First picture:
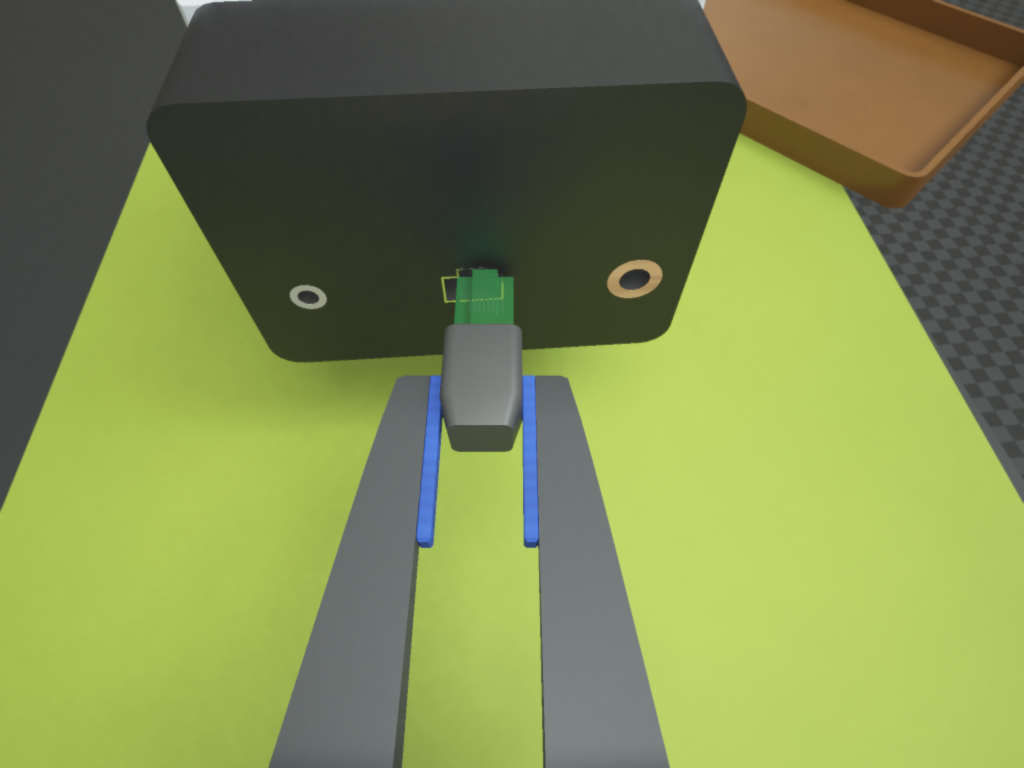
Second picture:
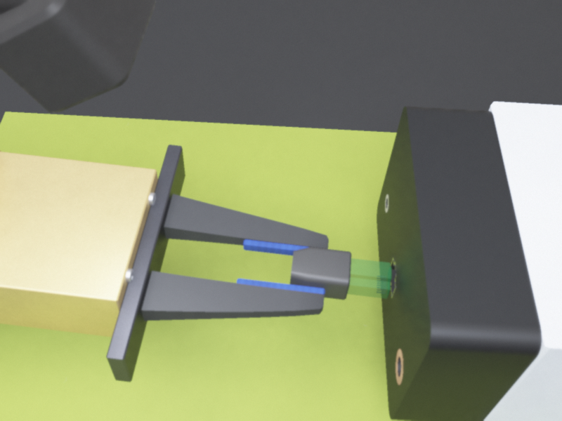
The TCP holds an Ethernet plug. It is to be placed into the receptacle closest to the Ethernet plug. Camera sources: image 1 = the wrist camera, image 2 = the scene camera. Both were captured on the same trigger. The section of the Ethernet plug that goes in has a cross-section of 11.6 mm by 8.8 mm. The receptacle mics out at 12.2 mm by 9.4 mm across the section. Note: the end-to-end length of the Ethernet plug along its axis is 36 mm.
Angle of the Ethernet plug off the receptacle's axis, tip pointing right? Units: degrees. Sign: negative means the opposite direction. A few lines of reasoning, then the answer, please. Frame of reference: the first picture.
Tip at (485, 286)
30 mm back along its center line: (482, 408)
If it were straight, that would be at (493, 408)
The difference has a component of 11.7 px left
At about 5.41 px/mm, that's 11.7 / 5.41 = 2.2 mm
Its back end leans asin(2.2 / 30) = 4° that way, so its tip points right
=> 4
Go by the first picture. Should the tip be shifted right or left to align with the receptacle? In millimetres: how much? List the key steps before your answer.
Tip at (485, 286), receptacle at (473, 288)
Gap along the axis ≈ 1.9 mm
Pushed straight in, it lands at (485, 280)
Its miss has a component of 12.7 px right
Scale that way ≈ 4.64 px/mm
Offset = 12.7 / 4.64 = 2.7 mm
=> 2.7 mm left
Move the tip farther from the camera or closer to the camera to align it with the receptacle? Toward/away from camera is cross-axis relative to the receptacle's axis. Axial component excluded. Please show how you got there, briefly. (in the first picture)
The first picture: tip at (485, 286), receptacle at (473, 288)
The second picture: tip at (389, 280), receptacle at (392, 277)
Let g be the gap along the axis, d the offset away from the first picture's camera, and s the offset to the right in the first picture
s ≈ 2.7 mm
In the first picture it looks -0.2 mm out along the axis: 0.74 g + 0.67 d - 0.01 s = -0.2
In the second picture it looks 1.2 mm out along the axis: 0.98 g + 0.16 d - 0.1 s = 1.2
Solving: g = 1.9 mm, d = -2.3 mm
=> farther
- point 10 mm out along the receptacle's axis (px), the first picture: (475, 324)
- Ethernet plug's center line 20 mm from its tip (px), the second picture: (335, 274)
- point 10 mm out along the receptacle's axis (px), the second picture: (366, 276)
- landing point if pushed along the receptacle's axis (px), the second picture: (394, 281)
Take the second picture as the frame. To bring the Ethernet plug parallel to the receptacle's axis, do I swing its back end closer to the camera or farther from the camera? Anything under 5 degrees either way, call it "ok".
ok
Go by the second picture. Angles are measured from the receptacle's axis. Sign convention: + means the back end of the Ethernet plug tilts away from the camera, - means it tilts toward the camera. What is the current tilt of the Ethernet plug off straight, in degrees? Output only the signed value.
+2
